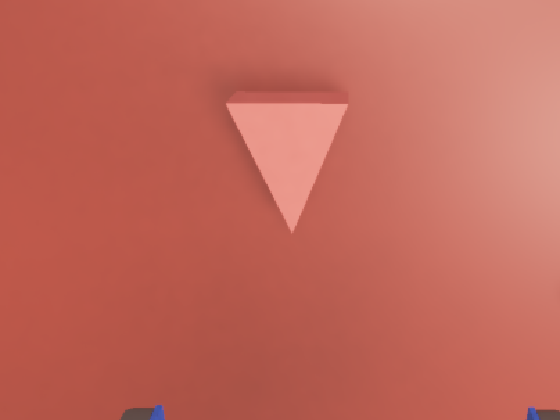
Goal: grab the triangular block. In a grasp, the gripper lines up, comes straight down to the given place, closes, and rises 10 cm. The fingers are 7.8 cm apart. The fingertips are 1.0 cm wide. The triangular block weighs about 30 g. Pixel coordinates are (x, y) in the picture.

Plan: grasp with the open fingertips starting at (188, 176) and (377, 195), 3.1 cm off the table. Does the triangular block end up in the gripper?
No
